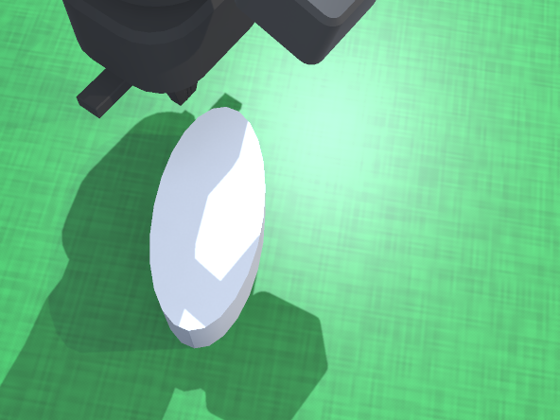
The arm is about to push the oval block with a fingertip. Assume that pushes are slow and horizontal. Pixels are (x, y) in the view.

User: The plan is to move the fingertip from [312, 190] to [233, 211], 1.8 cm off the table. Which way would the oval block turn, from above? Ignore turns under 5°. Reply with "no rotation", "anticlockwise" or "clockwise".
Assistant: no rotation
